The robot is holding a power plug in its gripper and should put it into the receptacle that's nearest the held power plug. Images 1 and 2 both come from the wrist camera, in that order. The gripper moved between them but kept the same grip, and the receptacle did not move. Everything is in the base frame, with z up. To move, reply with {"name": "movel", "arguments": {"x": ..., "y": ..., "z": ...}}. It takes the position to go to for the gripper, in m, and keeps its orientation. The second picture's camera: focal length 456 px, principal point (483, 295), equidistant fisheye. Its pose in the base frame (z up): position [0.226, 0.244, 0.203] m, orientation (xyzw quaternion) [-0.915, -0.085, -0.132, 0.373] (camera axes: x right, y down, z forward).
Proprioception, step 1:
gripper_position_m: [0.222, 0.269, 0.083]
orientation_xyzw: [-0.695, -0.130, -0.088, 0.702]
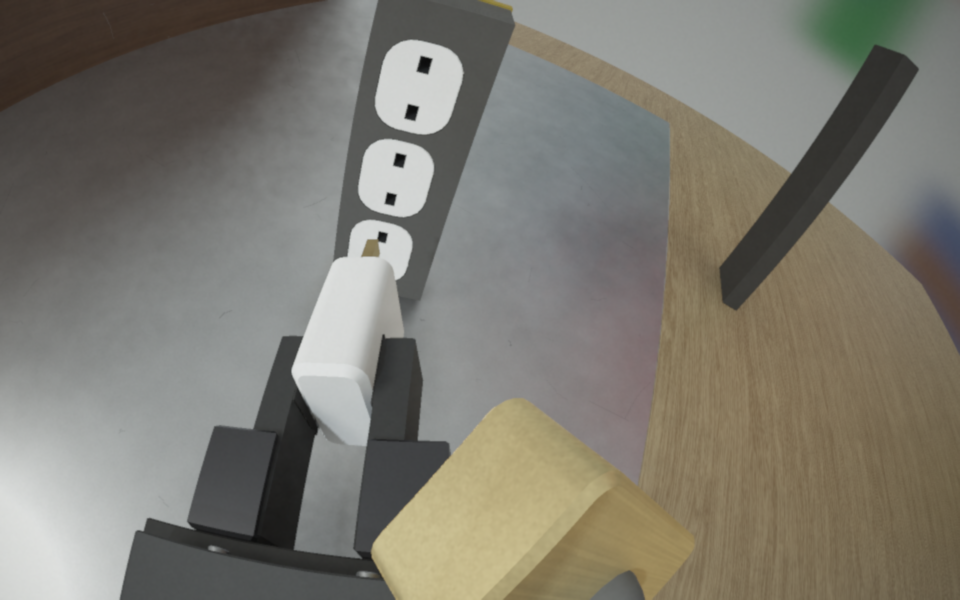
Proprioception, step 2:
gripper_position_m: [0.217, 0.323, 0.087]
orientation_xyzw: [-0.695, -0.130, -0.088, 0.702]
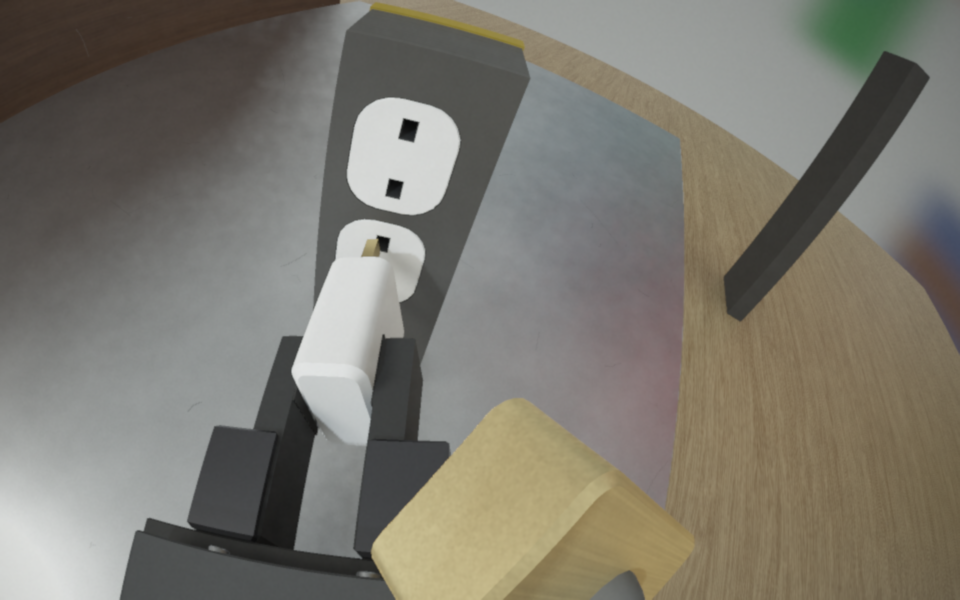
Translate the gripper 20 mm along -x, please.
{"name": "movel", "arguments": {"x": 0.197, "y": 0.323, "z": 0.087}}

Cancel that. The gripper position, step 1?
[0.222, 0.269, 0.083]
